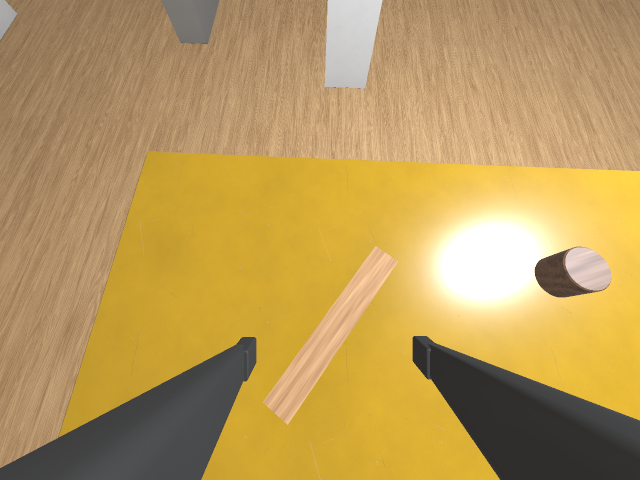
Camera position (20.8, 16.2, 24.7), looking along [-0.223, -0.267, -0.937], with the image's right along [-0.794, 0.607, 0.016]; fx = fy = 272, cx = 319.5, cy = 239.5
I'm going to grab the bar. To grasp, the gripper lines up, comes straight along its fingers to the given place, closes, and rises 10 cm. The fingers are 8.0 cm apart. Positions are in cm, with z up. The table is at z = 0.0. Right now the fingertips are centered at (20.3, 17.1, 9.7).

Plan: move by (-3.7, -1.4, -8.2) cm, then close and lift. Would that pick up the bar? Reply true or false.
true

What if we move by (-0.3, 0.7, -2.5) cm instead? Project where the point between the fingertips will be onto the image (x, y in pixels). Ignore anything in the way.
(343, 355)

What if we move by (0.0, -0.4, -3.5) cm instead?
(327, 342)

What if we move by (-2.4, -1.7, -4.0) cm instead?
(342, 303)

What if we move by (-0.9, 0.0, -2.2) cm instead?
(344, 338)
